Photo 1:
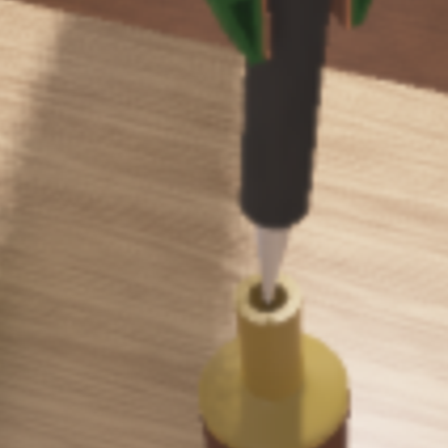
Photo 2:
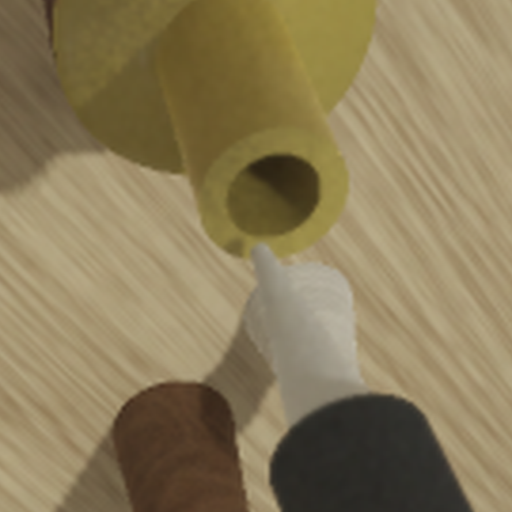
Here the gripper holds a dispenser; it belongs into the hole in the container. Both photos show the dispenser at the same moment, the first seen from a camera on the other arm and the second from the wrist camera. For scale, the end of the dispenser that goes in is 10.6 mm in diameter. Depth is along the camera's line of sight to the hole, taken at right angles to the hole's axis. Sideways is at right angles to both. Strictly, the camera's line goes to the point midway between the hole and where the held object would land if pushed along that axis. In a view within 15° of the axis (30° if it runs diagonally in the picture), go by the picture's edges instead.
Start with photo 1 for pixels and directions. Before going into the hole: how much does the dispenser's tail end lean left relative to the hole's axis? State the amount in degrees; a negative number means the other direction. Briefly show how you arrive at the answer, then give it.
Leading end at (268, 298)
50 mm back along its center line: (278, 157)
If it were straight, that would be at (258, 158)
The difference has a component of 19.6 px right
At about 4.48 px/mm, that's 19.6 / 4.48 = 4.4 mm
Its tail end leans asin(4.4 / 50) = 5° that way, so its leading end points left
Final answer: -5

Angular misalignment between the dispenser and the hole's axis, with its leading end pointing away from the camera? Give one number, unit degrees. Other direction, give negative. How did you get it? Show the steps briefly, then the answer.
Leading end at (268, 298)
50 mm back along its center line: (278, 157)
If it were straight, that would be at (258, 158)
The difference has a component of 0.4 px away from the camera
At about 3.17 px/mm, that's 0.4 / 3.17 = 0.1 mm
Its tail end leans asin(0.1 / 50) = 0° that way
Final answer: 0

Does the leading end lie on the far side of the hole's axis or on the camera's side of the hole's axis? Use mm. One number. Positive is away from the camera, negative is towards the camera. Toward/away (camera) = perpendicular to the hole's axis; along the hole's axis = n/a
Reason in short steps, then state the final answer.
Photo 1: leading end at (268, 298), hole at (267, 297)
Photo 2: leading end at (259, 251), hole at (273, 196)
Let g be the gap along the axis, d the offset away from photo 1's camera, and s the offset to the right in photo 1
s ≈ 0.1 mm
In photo 1 it looks -0.5 mm out along the axis: 0.63 g + 0.78 d = -0.5
In photo 2 it looks 5.2 mm out along the axis: 0.56 g - 0.52 d + 0.65 s = 5.2
Solving: g = 4.9 mm, d = -4.6 mm
Final answer: -4.6
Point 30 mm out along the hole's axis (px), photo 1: (262, 218)
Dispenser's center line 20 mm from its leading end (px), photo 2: (307, 361)
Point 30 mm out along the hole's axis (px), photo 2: (329, 354)
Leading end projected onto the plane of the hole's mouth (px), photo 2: (252, 227)
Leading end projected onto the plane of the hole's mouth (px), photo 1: (269, 310)
